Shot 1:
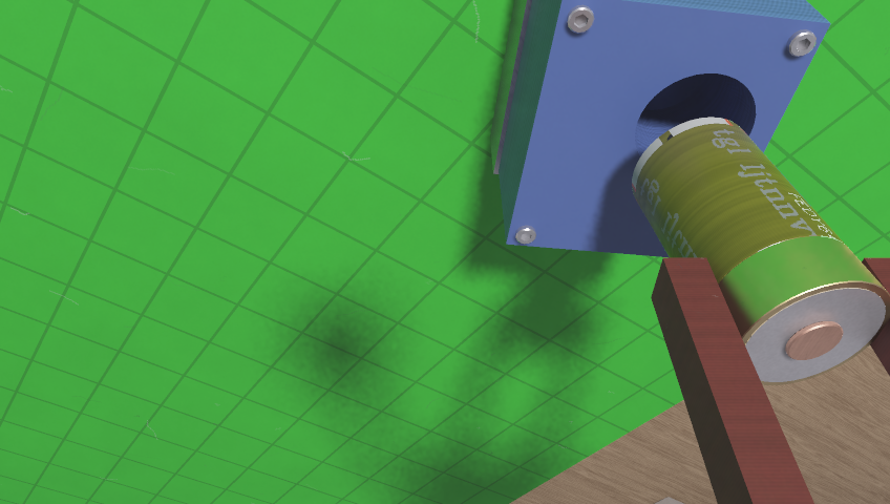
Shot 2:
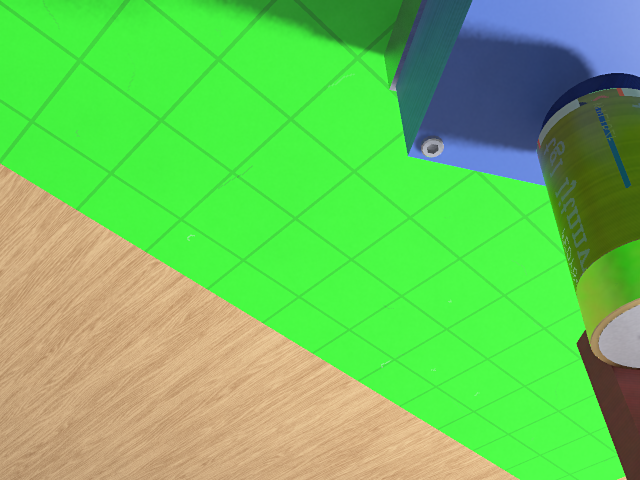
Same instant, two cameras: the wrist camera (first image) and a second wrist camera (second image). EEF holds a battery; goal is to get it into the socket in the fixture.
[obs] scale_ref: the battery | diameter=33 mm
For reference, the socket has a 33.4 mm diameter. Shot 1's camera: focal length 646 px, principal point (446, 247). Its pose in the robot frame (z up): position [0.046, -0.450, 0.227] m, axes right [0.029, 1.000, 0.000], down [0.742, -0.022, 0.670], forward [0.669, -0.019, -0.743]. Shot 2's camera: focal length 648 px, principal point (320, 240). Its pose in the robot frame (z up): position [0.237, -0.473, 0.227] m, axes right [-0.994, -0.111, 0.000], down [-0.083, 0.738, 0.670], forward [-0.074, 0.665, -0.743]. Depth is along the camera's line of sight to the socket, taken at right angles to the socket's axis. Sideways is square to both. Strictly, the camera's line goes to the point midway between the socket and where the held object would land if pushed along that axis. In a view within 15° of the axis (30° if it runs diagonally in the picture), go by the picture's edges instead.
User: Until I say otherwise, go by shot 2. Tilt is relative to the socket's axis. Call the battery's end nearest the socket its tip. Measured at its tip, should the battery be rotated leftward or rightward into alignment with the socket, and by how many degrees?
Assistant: Leftward, 6°

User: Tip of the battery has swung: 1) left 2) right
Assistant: 2

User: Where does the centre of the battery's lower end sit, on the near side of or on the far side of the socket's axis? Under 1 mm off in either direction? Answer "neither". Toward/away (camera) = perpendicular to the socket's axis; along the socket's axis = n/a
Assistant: near side

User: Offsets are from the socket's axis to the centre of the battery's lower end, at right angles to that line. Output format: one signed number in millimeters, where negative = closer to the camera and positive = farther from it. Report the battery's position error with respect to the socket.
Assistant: -6.5

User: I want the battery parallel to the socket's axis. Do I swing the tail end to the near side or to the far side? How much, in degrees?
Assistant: 5 deg to the near side

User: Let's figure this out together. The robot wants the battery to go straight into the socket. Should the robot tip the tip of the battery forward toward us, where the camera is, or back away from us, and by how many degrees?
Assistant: Back away from us, 5 degrees.

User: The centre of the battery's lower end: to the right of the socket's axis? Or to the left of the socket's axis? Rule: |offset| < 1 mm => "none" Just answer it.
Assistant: left

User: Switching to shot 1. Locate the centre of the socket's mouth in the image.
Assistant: (694, 127)

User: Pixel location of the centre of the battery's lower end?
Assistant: (689, 168)

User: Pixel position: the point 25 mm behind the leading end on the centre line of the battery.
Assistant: (731, 226)

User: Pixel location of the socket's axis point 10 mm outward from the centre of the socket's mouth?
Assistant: (704, 146)

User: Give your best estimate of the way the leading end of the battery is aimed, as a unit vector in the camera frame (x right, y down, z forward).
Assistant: [-0.14, -0.67, 0.73]

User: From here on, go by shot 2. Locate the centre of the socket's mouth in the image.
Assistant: (600, 126)

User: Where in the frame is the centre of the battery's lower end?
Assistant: (600, 137)

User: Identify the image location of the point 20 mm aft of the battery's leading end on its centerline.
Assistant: (620, 191)

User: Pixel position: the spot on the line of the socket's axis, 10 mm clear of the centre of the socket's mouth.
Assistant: (611, 145)

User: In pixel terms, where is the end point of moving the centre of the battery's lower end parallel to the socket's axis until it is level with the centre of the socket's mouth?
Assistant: (586, 113)

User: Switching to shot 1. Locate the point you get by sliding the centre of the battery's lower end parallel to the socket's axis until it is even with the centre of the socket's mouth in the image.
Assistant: (677, 144)

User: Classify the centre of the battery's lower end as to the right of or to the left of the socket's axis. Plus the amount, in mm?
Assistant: 6.0 mm left

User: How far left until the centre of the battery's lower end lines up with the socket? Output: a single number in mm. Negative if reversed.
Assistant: -6.0

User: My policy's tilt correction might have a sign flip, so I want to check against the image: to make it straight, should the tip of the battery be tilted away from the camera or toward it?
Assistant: The tip should be tilted away from the camera.

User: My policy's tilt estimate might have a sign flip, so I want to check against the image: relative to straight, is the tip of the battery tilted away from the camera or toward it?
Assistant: The tip is tilted toward the camera.
